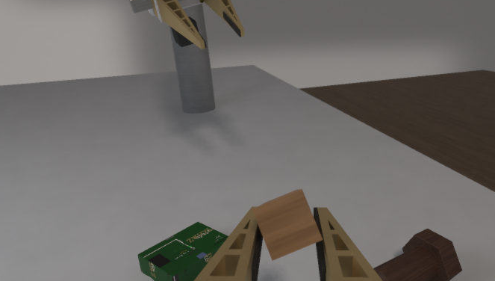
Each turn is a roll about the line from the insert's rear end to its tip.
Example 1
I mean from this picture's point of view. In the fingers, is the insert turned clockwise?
no
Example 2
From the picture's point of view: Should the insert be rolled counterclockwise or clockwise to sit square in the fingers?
clockwise
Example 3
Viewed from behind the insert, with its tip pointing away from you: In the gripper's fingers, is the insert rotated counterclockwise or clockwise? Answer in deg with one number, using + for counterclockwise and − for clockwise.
23
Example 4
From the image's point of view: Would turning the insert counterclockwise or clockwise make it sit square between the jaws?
clockwise
